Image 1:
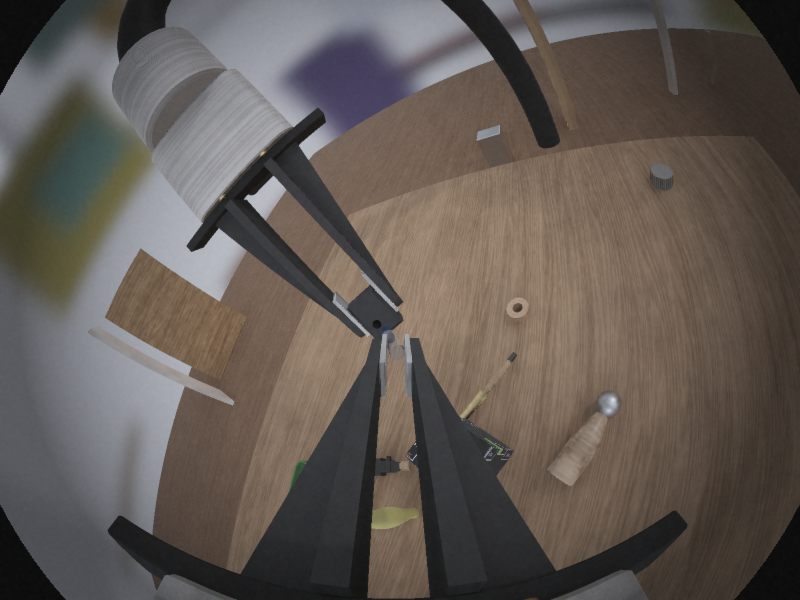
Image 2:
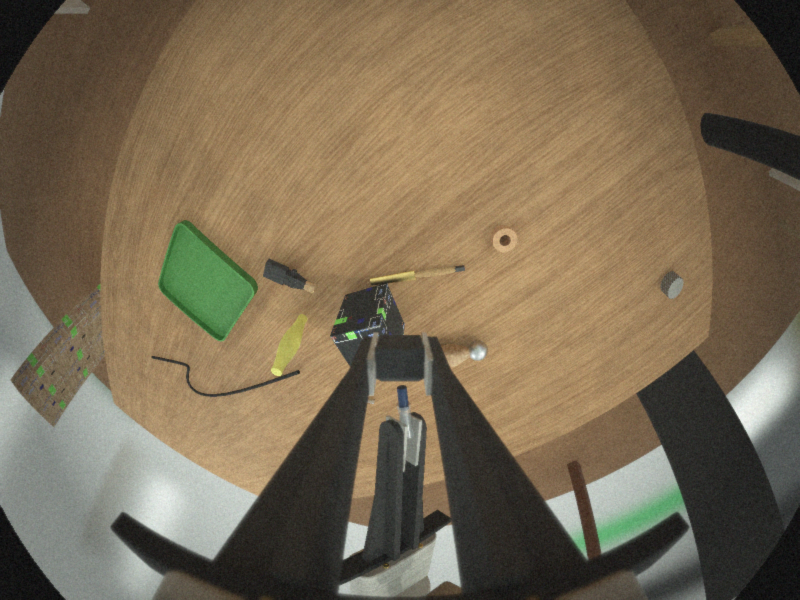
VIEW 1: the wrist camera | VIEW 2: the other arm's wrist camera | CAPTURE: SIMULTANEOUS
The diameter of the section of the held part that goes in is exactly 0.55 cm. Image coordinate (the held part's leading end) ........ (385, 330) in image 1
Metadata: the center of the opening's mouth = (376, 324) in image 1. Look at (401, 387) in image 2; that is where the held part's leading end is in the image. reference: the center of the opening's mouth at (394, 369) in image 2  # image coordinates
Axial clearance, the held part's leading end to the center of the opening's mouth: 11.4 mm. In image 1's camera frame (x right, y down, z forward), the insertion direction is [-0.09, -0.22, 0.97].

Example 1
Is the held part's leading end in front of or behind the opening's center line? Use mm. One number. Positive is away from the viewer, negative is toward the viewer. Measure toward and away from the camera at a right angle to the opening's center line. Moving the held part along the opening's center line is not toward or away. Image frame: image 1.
+0.3
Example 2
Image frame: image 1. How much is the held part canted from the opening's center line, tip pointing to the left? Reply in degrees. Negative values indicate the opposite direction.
+7.3
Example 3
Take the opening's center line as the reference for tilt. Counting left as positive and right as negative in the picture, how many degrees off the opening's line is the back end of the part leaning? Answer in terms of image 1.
-7.3°
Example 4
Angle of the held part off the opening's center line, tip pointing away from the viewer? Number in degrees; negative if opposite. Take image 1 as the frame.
-0.4
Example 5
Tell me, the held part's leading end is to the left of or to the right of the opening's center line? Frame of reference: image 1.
right
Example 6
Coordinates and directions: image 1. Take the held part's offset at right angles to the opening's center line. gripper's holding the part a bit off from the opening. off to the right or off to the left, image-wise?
to the right
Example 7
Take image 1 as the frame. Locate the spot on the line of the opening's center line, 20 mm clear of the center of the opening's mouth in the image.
(377, 335)
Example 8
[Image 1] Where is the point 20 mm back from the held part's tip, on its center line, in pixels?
(392, 342)
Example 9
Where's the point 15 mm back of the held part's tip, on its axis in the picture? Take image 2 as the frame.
(404, 410)
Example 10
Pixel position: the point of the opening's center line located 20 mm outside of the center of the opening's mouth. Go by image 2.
(394, 404)
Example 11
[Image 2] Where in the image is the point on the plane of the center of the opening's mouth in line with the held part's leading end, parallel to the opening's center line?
(401, 367)
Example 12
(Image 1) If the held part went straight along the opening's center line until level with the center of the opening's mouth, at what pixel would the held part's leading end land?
(385, 324)
